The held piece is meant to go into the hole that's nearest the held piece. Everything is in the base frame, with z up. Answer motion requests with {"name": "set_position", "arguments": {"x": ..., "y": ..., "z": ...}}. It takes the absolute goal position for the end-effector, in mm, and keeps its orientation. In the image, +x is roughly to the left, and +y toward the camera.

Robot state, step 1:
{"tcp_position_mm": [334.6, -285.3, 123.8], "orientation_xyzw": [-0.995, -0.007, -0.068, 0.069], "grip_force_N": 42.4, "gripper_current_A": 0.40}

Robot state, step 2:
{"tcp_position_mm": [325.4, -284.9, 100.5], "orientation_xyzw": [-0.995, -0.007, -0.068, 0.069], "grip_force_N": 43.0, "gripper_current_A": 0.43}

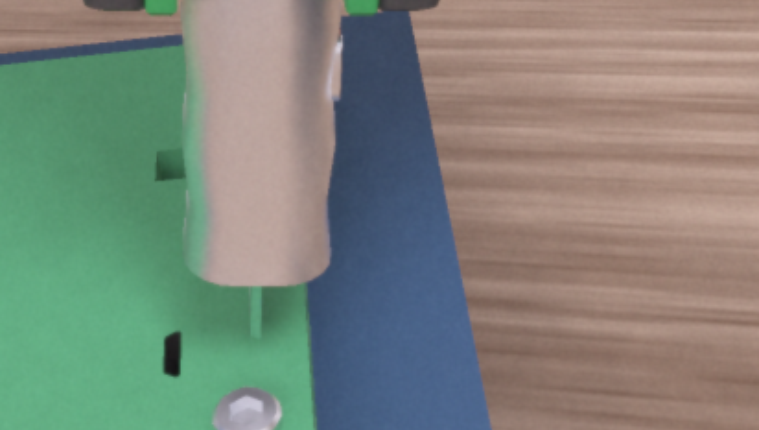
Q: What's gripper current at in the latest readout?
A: 0.43 A

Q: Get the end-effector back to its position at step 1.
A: {"name": "set_position", "arguments": {"x": 334.6, "y": -285.3, "z": 123.8}}

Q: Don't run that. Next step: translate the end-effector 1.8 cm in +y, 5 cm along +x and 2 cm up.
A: {"name": "set_position", "arguments": {"x": 375.4, "y": -266.9, "z": 120.5}}
